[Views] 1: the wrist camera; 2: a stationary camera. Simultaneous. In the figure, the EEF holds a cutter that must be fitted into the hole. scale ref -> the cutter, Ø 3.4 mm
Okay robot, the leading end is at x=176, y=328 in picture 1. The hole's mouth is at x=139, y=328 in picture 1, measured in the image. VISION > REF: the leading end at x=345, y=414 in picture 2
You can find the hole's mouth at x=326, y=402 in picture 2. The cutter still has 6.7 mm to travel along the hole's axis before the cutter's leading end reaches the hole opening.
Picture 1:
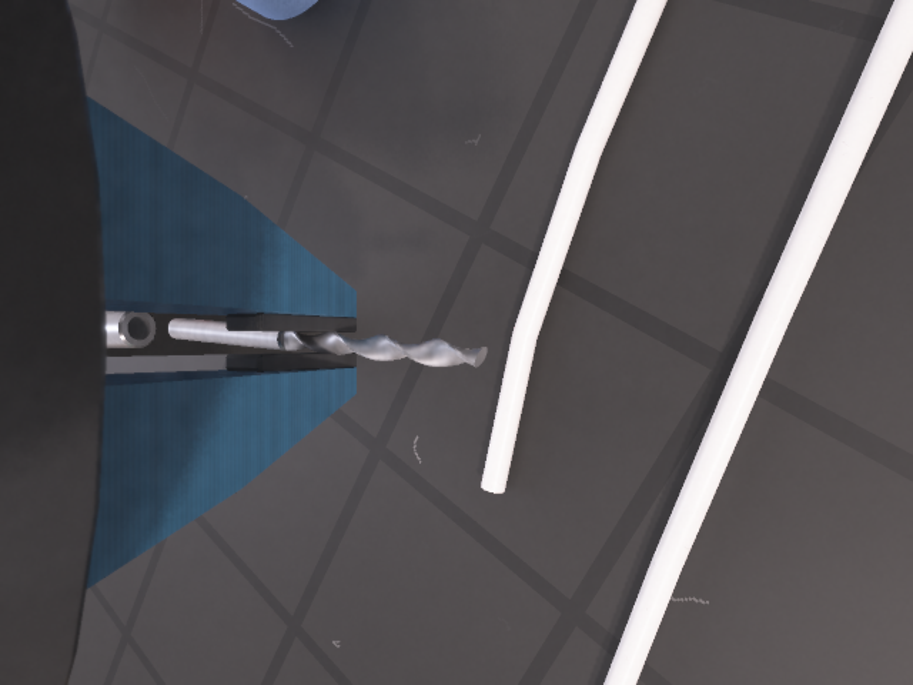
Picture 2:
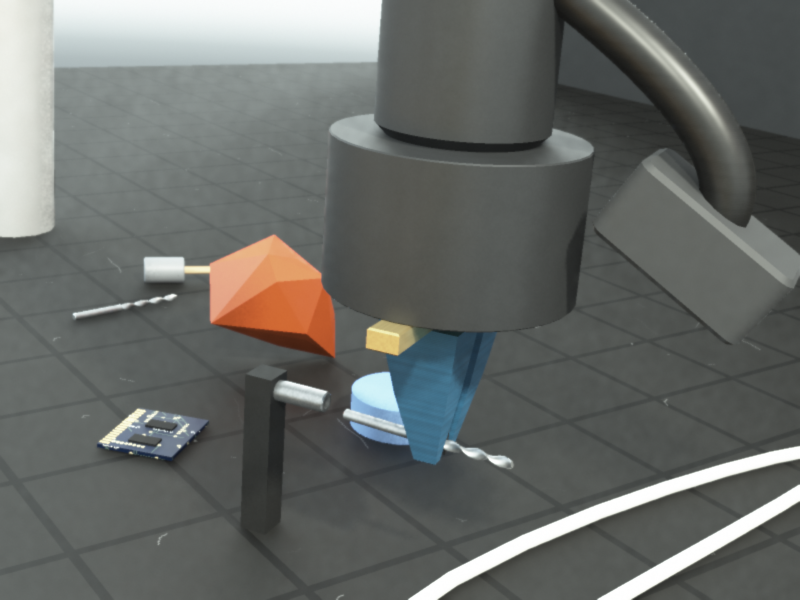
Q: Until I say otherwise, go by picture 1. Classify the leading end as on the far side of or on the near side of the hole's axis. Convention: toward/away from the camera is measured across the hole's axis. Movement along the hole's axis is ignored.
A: Far side
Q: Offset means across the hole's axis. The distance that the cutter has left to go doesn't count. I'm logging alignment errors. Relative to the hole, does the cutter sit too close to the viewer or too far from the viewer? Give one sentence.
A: It sits too far from the viewer.
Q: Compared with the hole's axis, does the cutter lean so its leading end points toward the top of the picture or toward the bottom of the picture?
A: Up
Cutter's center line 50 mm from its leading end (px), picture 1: x=433, y=352
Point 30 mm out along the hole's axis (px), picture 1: x=265, y=325
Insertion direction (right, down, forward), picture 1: [-0.85, 0.00, 0.52]
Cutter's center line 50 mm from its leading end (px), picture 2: x=491, y=458
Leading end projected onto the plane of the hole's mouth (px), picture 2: x=326, y=409
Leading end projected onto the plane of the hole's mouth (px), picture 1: x=151, y=328
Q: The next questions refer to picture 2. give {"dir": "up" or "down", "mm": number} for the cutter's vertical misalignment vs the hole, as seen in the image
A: {"dir": "down", "mm": 2.0}
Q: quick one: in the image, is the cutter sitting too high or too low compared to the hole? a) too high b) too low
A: b
